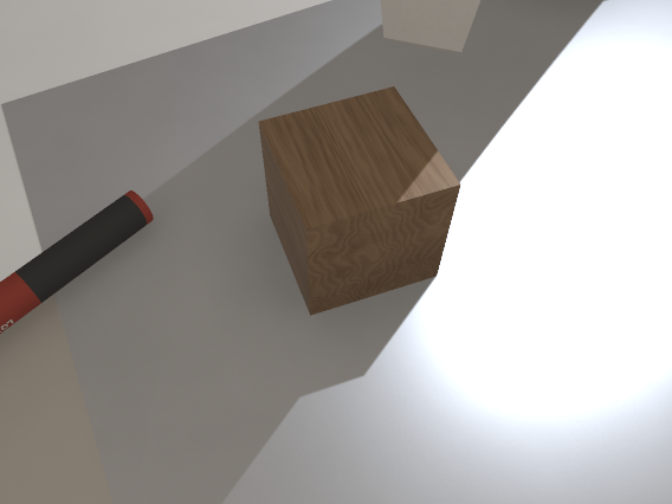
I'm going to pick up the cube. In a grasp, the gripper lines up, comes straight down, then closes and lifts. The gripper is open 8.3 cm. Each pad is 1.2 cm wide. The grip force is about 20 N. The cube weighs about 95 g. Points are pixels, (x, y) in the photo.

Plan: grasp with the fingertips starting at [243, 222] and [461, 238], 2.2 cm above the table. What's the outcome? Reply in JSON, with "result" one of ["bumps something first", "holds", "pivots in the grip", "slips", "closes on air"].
{"result": "holds"}
